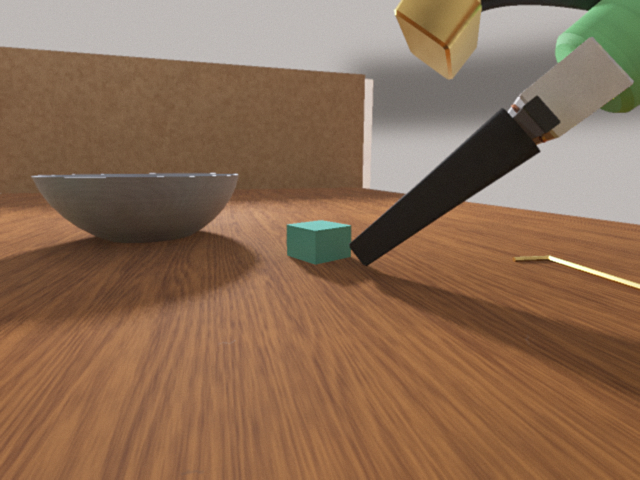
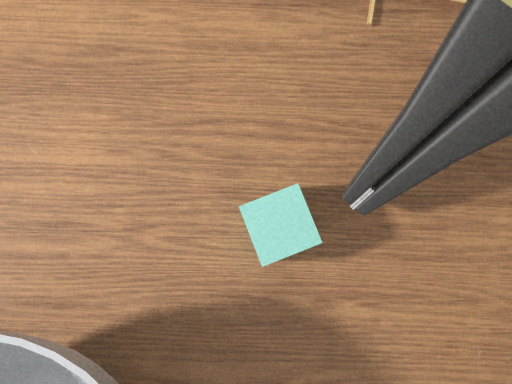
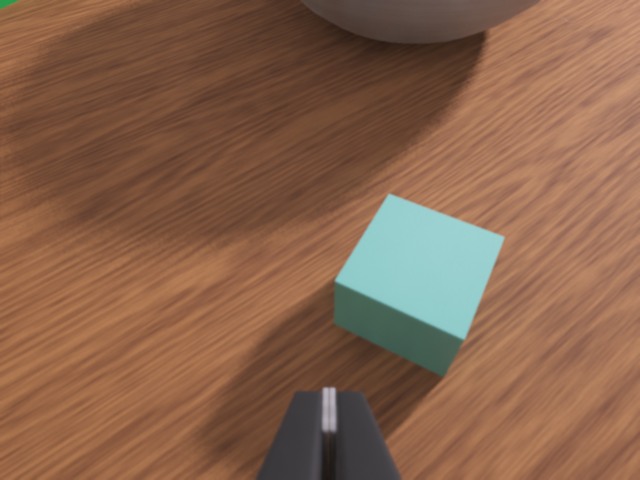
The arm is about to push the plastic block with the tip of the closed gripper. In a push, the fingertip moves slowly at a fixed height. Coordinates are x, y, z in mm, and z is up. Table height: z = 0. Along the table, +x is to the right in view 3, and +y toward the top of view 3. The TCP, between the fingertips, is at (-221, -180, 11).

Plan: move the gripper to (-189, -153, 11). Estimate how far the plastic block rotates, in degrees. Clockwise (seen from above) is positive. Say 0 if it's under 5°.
-36

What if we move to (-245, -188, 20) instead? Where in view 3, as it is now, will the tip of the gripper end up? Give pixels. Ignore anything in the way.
(217, 450)

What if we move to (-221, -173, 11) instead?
(328, 394)

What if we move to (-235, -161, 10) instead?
(274, 349)
